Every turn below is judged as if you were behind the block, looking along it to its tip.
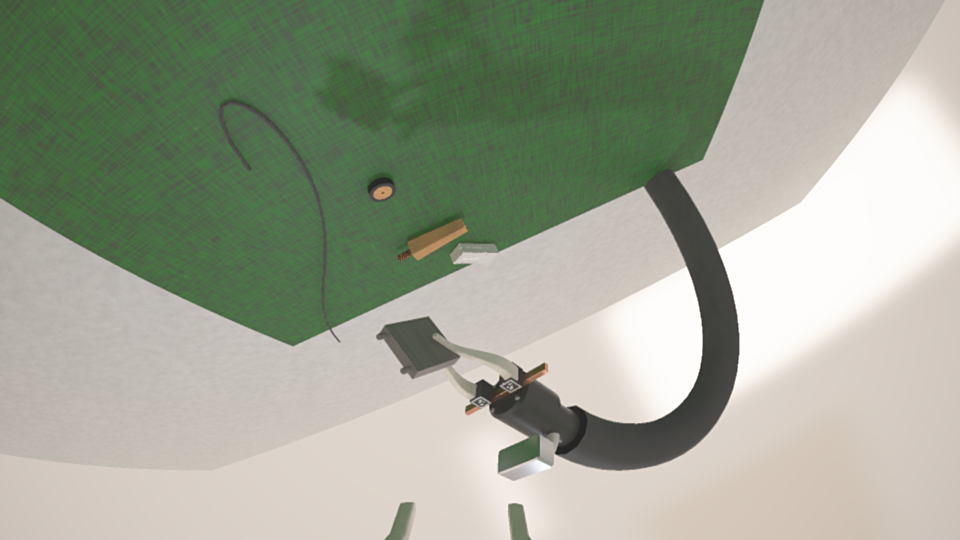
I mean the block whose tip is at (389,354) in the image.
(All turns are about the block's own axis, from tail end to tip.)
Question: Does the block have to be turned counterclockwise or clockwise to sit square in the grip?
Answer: counterclockwise
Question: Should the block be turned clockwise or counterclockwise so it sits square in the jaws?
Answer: counterclockwise
